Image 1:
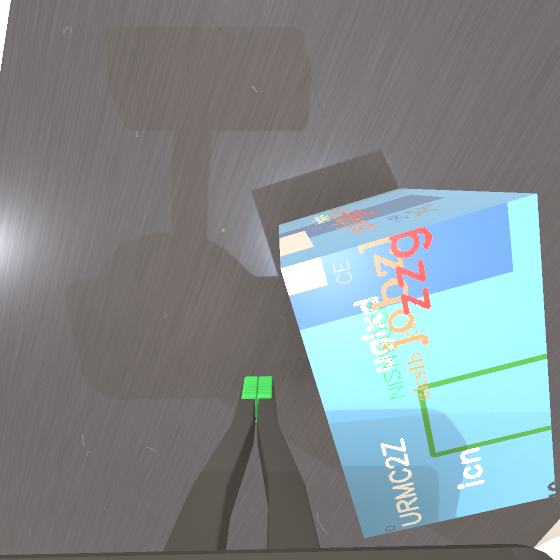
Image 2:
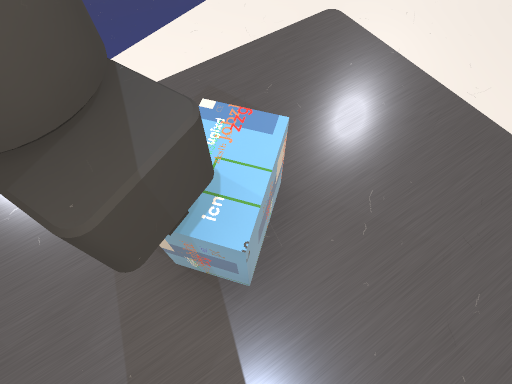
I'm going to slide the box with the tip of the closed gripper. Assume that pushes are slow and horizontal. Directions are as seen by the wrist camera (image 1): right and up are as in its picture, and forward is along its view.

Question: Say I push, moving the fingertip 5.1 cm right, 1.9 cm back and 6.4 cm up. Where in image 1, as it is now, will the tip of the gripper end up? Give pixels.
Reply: (377, 252)

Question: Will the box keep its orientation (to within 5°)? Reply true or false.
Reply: false

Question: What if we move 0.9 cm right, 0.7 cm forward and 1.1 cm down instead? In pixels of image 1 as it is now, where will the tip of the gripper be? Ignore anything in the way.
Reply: (277, 404)

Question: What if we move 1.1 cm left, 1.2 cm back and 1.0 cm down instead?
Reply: (232, 419)
